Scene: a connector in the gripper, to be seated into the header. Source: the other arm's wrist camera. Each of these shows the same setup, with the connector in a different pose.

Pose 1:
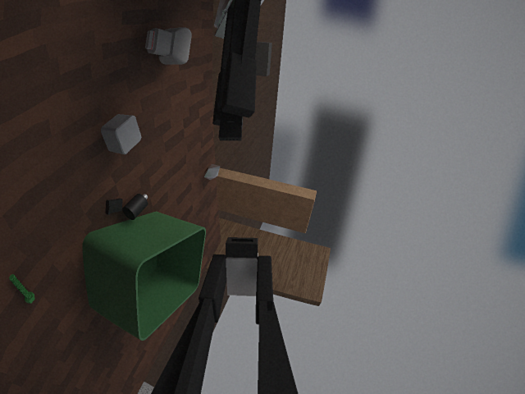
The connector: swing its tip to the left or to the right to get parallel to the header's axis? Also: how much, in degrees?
Right, 2°

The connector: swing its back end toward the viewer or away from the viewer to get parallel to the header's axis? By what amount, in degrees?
Toward, 21°

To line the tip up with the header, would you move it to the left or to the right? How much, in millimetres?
Right, 7 mm

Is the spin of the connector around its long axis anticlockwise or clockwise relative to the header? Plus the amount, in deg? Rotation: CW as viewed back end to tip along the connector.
Anticlockwise, 1°

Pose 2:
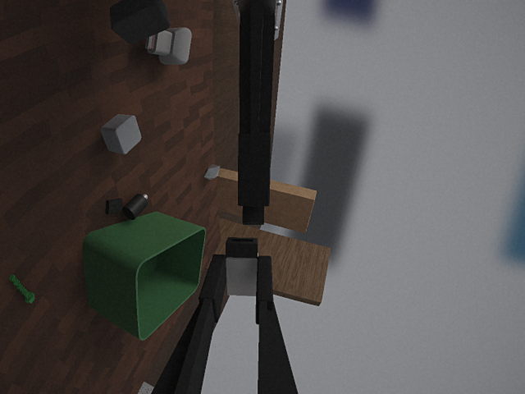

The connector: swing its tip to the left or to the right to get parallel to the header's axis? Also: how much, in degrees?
Right, 1°

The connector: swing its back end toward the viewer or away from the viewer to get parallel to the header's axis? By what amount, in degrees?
Toward, 33°

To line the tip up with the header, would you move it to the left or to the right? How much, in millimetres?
Left, 7 mm

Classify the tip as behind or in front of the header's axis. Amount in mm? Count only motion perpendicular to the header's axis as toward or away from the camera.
In front, 2 mm

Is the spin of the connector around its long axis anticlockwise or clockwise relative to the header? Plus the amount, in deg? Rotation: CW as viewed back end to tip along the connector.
0°

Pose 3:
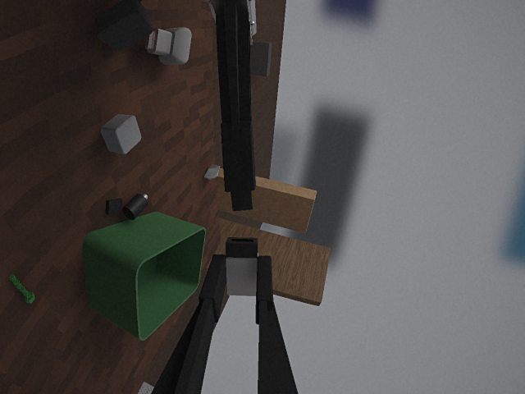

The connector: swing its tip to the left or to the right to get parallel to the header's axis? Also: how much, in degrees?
Left, 6°

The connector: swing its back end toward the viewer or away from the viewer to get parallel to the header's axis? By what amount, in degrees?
Toward, 1°

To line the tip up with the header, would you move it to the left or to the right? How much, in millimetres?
Left, 1 mm

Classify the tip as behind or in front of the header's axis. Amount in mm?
Behind, 13 mm

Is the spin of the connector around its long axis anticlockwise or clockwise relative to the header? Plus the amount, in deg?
0°

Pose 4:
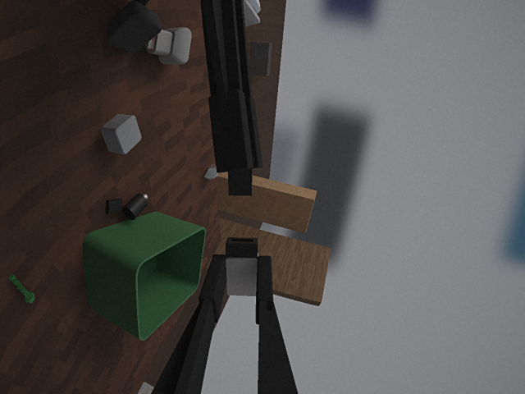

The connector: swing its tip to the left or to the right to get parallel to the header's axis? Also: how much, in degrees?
0°

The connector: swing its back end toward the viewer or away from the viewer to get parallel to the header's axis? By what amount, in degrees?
Away, 3°

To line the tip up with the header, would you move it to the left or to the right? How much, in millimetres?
Right, 1 mm

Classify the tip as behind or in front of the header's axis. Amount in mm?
In front, 7 mm

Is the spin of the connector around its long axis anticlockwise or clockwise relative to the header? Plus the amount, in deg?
Clockwise, 1°

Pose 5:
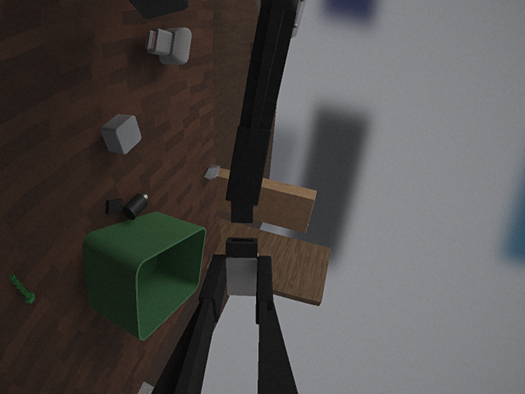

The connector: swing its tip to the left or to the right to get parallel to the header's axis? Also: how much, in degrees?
0°

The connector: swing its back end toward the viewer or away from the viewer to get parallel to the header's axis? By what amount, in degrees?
0°

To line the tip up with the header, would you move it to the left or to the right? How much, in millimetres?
0 mm

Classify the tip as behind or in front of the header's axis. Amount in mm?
0 mm

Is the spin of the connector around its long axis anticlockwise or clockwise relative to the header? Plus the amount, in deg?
0°

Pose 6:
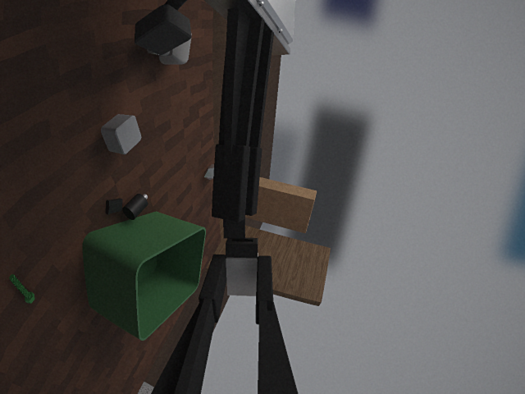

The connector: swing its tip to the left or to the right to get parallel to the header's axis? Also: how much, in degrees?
0°

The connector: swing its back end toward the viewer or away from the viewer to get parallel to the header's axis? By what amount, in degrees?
Toward, 5°

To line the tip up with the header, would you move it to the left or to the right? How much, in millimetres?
Right, 5 mm

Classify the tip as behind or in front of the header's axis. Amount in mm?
In front, 1 mm

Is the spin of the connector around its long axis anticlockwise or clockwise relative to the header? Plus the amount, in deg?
Anticlockwise, 3°

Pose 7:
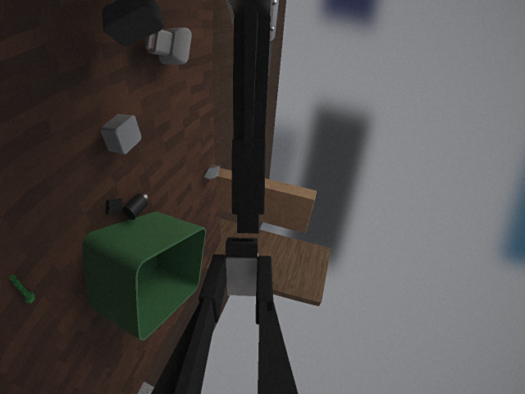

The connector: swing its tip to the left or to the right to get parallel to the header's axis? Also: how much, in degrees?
0°

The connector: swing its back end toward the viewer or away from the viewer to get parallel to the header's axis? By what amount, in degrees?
Toward, 6°

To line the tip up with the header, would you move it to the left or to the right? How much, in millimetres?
Left, 4 mm

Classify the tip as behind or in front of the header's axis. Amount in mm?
In front, 1 mm

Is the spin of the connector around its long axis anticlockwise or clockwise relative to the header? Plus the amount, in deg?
Clockwise, 4°

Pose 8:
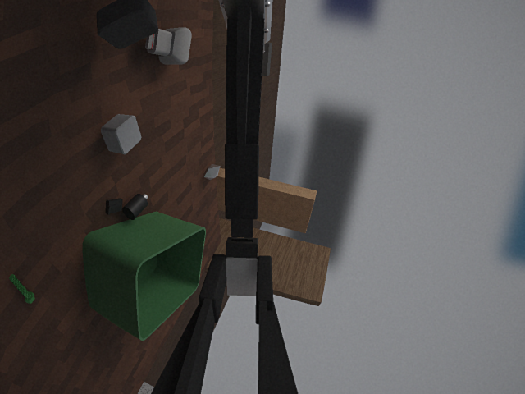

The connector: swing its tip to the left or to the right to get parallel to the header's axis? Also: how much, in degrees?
0°

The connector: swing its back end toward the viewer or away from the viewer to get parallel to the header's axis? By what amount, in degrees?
0°

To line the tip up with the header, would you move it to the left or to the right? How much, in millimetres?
0 mm

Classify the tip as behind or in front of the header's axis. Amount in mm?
0 mm

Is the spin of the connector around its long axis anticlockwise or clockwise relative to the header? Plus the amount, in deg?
0°
